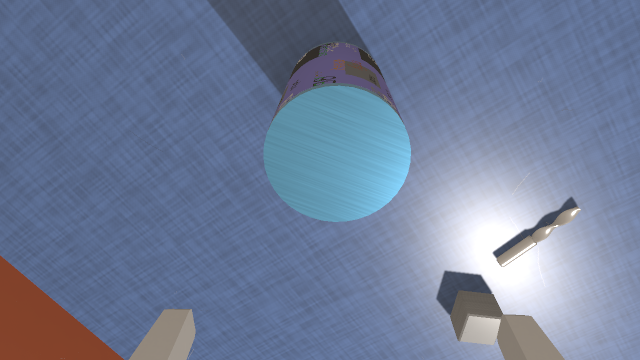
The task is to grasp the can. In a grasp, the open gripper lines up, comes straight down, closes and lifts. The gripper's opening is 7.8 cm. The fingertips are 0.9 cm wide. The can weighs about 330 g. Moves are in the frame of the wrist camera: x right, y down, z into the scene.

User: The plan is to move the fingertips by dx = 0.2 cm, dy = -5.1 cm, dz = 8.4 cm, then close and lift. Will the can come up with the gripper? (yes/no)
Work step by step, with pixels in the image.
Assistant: Open fingertips: (252, 147) and (426, 148)
Their height above the table: 11.9 cm
Way in: clear.
The fingers overlap it by 0.3 cm from their tips.
Width at the pads: 6.5 cm
Once gripped, the pads press on it head-on.
Weight: about 330 g
Center of mass: (336, 117), 0.5 cm horizontally from the middle of where it's gripped
The pads can hold that.
Answer: yes
